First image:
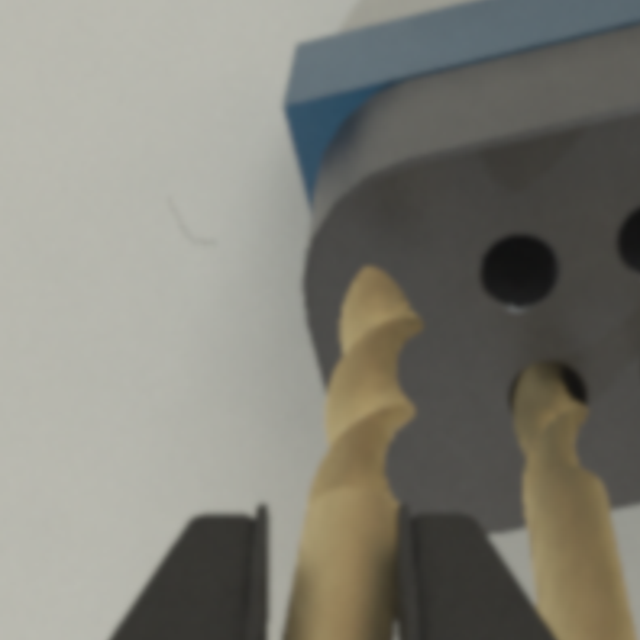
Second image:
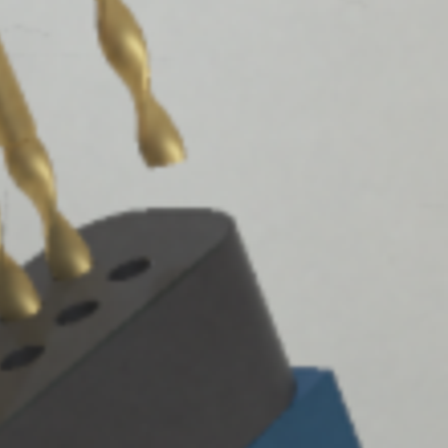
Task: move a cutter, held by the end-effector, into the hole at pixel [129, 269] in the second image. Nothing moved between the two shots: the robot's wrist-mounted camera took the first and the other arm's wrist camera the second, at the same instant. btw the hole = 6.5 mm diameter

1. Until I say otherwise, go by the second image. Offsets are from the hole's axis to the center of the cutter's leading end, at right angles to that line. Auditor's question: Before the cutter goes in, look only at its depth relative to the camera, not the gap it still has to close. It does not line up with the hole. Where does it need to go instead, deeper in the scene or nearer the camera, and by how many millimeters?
Nearer the camera, 3.8 mm
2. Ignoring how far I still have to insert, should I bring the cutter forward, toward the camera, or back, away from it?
I should bring it forward.
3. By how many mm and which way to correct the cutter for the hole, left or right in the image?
10.5 mm left
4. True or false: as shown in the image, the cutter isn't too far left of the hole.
True
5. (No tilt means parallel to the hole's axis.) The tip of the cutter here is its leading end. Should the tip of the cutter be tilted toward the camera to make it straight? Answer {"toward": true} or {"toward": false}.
{"toward": false}
